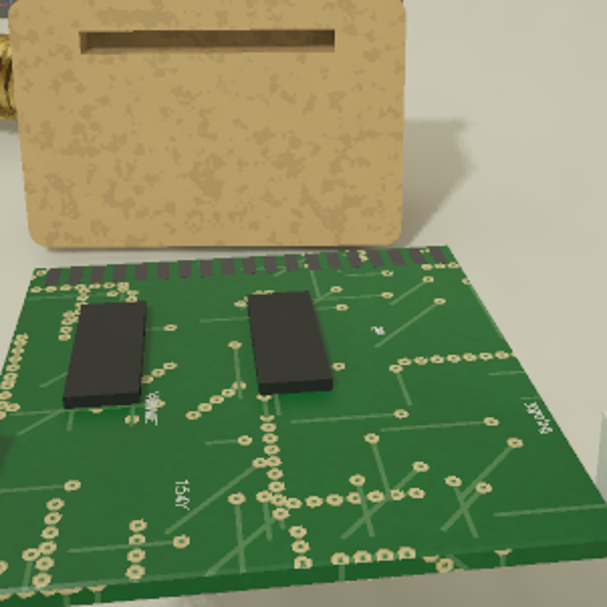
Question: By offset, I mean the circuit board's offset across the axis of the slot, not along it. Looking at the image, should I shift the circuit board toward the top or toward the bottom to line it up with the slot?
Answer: Shift it toward the top of the image.
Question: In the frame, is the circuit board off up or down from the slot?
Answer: down
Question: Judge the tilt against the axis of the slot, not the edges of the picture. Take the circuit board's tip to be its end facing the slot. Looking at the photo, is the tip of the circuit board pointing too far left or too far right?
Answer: It's pointing too far left.
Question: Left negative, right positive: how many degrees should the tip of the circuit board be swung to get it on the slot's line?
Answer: 7°
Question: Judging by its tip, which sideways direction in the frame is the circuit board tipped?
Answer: Left
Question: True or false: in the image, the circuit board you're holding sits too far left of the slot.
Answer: False
